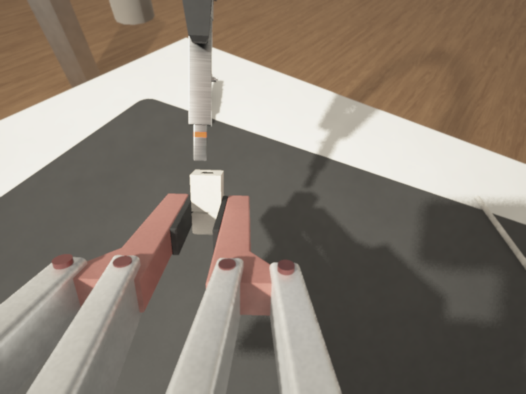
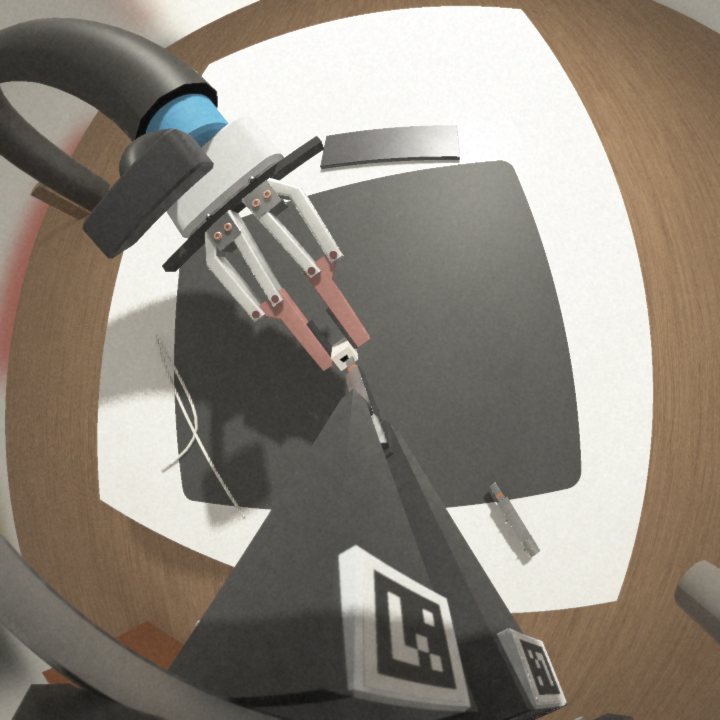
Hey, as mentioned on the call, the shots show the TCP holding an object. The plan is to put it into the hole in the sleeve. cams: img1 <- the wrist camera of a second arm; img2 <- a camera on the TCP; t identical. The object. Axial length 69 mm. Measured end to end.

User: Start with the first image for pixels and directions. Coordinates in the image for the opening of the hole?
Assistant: [207, 172]
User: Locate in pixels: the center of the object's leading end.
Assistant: [200, 160]
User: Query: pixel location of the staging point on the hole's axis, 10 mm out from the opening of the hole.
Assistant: [206, 147]
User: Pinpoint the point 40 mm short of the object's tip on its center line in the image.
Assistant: [200, 55]
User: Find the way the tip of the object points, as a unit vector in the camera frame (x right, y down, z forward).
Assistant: [-0.03, 0.99, 0.10]
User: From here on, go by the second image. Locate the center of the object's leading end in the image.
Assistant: [350, 360]
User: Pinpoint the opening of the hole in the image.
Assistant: [344, 358]
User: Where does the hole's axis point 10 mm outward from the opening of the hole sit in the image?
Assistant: [344, 365]
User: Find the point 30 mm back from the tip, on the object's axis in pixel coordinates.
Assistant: [359, 391]
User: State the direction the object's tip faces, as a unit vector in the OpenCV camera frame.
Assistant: [-0.17, -0.47, 0.87]
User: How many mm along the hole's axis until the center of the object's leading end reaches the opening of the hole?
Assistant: 5 mm
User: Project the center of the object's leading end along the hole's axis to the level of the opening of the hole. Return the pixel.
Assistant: [350, 357]
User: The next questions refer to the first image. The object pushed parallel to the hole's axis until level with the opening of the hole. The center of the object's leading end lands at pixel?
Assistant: [200, 171]
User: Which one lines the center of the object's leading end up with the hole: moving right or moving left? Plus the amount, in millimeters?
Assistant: Right, 3 mm
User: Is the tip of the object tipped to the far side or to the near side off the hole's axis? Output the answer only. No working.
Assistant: Near side
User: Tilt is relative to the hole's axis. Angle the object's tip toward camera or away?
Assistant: away
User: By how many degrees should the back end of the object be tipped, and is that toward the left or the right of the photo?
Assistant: 1.9°, toward the left.
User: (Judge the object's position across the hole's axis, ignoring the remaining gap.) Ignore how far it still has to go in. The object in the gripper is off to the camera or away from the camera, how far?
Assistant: Away from the camera, 2 mm.
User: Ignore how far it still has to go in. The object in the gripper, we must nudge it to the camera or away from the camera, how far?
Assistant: To the camera, 2 mm.
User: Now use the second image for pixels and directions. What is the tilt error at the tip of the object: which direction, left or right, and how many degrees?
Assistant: Left, 6.7°
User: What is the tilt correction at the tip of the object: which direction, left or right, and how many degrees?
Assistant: Right, 6.7°
